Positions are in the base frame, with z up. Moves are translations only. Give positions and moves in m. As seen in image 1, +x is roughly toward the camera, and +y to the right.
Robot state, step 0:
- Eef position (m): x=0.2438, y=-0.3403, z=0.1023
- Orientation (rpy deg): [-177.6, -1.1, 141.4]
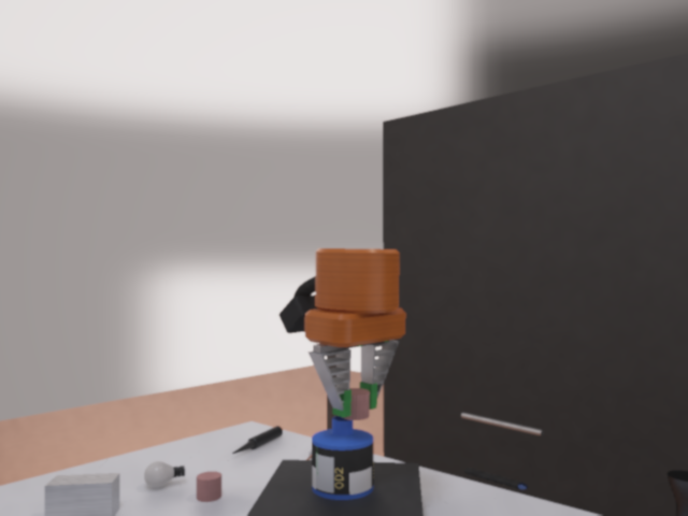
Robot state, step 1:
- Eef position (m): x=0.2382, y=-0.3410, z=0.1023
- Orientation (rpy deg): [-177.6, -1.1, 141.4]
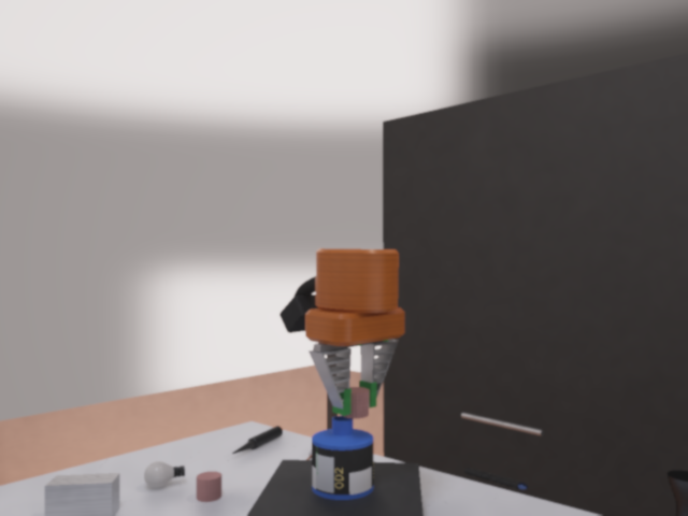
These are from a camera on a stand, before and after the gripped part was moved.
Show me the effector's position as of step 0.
x=0.2438, y=-0.3403, z=0.1023

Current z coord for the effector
0.1023
